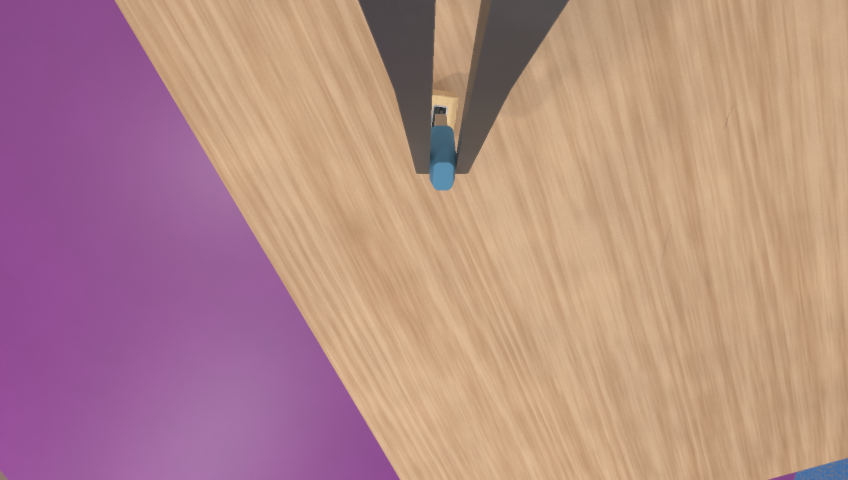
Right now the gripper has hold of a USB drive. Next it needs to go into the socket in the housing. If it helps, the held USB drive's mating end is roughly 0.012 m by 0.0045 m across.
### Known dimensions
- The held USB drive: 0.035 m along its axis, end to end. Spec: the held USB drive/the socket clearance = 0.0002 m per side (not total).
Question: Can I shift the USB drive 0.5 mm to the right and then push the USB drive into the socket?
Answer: No. That move goes the wrong way. Swing the USB drive's tail end 18° toward the top of the picture, pivoting on its tip. Turn it 8° clockwise, as seen from its tail end. Move the USB drive 0.5 mm to the left. Then slide it straight in.

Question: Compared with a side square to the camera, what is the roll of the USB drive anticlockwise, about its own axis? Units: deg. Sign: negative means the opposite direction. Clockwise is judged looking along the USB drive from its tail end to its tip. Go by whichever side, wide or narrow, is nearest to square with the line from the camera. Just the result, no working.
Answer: -4

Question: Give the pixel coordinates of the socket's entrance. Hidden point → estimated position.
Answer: (438, 122)

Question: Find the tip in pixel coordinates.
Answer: (440, 128)

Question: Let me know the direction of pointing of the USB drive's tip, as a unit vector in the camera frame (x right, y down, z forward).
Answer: [0.00, -0.65, 0.76]

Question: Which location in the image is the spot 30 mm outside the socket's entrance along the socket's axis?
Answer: (440, 134)

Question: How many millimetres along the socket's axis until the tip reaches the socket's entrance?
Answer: Hard to tell when looking along the axis: probably 4 to 25 mm. A look from the side would settle it.

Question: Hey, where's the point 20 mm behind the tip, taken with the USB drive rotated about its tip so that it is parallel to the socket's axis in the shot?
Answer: (442, 137)

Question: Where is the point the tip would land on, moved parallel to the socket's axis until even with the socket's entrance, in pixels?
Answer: (439, 123)
